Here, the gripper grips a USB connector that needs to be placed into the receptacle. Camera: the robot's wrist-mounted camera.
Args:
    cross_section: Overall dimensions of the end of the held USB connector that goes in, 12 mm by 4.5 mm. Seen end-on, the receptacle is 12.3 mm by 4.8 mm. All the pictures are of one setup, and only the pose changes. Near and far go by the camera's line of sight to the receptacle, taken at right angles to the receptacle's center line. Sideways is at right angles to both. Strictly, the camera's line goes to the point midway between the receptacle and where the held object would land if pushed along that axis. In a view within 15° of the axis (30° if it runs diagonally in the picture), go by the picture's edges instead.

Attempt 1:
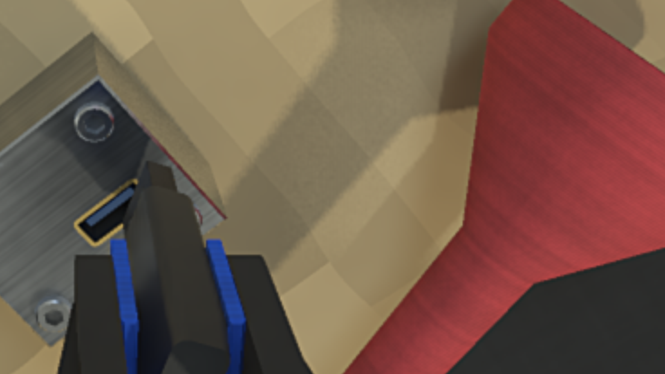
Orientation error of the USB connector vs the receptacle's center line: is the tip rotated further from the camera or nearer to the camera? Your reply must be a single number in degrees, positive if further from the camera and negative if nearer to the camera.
0
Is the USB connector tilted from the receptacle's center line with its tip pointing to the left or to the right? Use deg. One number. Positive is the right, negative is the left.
0
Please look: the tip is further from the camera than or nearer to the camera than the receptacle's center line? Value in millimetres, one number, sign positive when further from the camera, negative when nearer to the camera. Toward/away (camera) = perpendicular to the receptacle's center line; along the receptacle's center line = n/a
-4.4
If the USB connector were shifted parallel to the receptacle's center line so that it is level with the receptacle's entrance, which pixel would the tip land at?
[144, 183]

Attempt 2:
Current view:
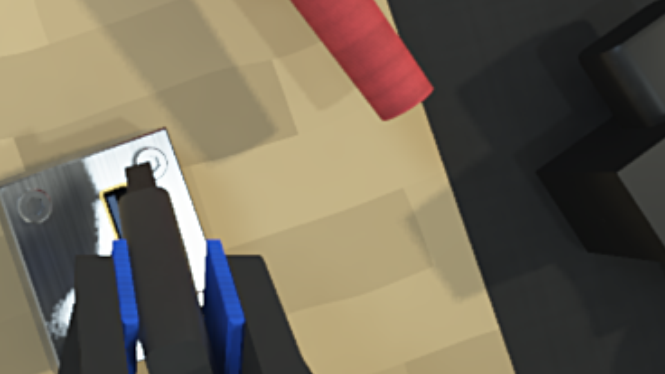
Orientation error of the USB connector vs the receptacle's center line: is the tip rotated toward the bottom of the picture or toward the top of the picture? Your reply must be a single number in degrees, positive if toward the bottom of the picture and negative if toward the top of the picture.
-25
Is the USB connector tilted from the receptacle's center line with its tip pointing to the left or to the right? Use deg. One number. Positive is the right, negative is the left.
6
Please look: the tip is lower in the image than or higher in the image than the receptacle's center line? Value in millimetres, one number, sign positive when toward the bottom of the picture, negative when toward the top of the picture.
-5.4
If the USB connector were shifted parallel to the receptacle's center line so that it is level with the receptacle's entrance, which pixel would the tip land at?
[113, 190]

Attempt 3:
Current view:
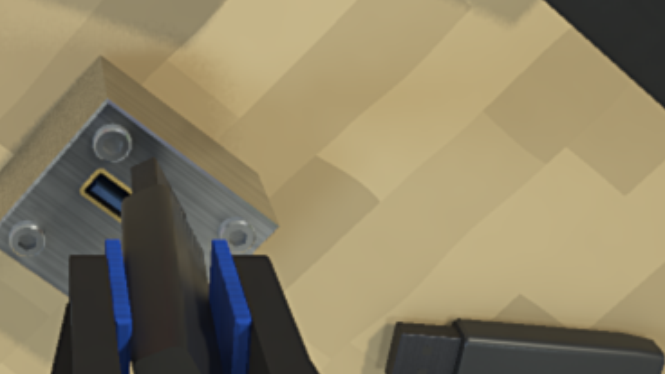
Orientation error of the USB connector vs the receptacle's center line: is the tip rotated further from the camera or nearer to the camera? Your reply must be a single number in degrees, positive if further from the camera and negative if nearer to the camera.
-1
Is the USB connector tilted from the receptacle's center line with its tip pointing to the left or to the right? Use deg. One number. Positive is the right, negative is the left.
3
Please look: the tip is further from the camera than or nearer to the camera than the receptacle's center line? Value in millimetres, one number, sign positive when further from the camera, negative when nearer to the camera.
-6.1
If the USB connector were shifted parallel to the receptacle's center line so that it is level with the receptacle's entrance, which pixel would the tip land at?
[151, 162]

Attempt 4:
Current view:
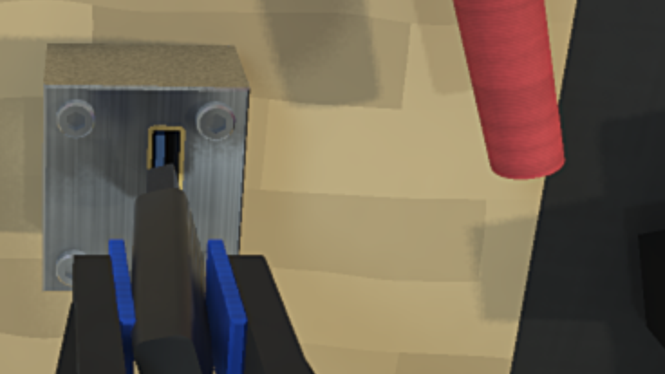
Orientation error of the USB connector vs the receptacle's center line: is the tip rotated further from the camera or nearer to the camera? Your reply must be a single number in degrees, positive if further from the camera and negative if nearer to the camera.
1
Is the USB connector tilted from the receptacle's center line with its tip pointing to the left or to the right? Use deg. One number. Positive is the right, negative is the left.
3
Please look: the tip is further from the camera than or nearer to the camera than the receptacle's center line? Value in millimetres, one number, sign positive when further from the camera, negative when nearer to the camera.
2.4
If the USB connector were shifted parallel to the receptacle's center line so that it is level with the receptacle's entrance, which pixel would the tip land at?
[165, 176]

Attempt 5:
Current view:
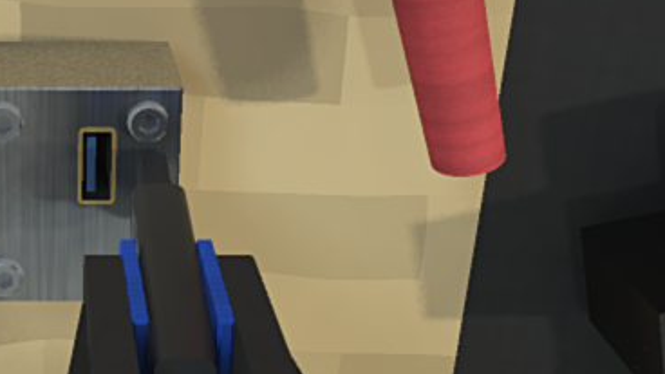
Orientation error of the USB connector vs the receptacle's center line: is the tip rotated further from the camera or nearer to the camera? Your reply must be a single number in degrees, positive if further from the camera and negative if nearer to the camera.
-4
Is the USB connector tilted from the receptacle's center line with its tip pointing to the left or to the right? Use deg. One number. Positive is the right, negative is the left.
2
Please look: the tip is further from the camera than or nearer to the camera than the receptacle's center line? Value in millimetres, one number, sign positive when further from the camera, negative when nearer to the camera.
4.4
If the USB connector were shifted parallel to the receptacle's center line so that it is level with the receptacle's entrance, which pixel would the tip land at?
[150, 182]

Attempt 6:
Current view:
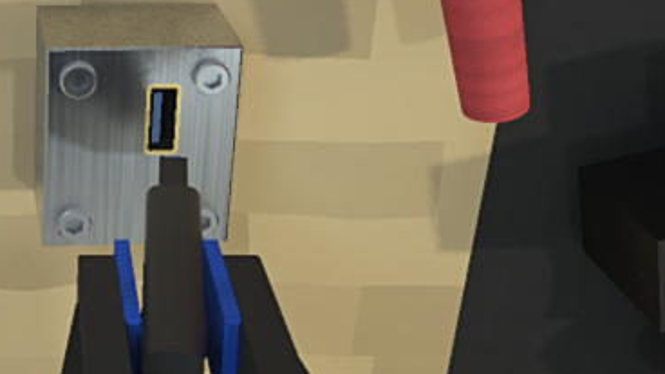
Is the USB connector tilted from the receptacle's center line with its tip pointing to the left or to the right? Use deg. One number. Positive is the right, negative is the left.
10
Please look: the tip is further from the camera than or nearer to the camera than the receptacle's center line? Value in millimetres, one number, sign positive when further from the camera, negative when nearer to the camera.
2.8
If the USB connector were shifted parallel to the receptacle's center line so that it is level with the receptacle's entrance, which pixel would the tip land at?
[152, 138]

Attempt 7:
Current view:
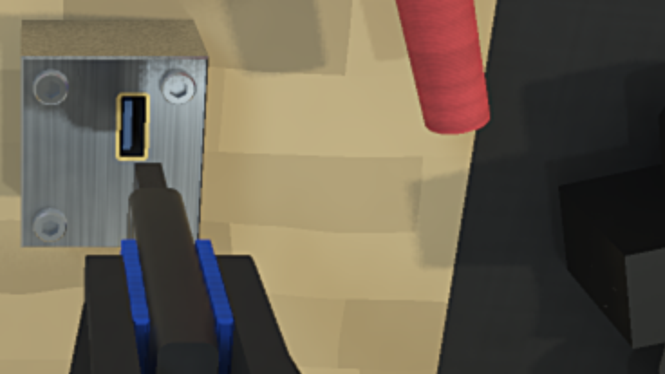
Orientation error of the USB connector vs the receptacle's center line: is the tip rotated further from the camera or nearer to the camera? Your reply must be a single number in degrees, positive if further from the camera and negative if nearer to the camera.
0
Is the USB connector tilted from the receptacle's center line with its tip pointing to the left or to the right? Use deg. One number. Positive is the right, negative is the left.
0
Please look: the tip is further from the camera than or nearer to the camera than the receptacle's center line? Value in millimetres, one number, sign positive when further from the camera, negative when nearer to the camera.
0.0
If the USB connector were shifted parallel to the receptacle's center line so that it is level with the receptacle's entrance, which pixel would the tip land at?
[132, 126]

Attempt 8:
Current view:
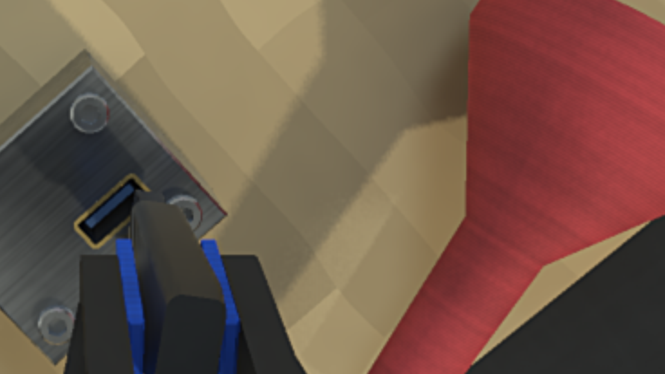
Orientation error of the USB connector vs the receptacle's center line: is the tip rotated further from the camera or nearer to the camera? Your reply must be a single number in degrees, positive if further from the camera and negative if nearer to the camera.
-1
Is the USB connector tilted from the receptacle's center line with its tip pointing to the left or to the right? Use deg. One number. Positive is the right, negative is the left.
0
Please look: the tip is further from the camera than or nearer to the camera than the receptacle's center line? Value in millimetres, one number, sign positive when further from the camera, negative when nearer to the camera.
2.9
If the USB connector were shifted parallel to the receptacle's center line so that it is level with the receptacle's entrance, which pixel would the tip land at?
[140, 220]
